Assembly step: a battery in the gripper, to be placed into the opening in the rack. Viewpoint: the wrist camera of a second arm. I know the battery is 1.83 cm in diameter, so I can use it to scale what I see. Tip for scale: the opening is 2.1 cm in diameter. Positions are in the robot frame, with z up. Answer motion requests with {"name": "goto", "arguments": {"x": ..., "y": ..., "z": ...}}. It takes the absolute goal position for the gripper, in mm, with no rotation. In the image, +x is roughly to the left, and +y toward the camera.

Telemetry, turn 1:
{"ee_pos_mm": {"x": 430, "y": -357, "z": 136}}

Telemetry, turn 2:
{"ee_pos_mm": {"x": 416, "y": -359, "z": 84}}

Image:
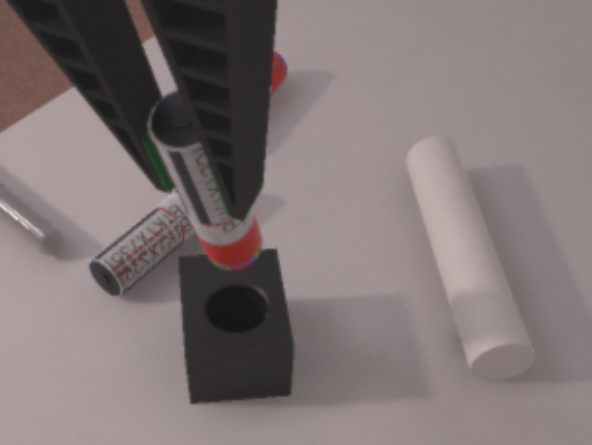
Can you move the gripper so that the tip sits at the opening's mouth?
{"name": "goto", "arguments": {"x": 416, "y": -353, "z": 62}}
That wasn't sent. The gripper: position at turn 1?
{"x": 430, "y": -357, "z": 136}
